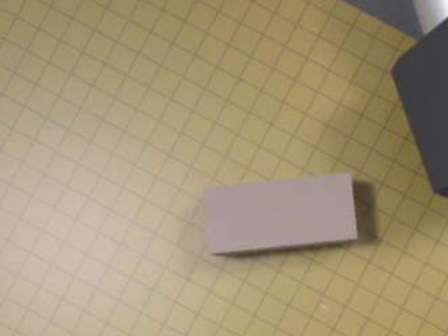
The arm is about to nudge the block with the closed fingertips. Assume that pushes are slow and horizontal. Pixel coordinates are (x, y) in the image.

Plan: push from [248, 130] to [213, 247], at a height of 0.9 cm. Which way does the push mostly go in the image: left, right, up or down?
down

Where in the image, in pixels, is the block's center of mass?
[281, 215]

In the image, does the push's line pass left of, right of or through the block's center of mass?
Left of it

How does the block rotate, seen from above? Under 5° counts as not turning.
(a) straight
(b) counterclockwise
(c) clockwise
b
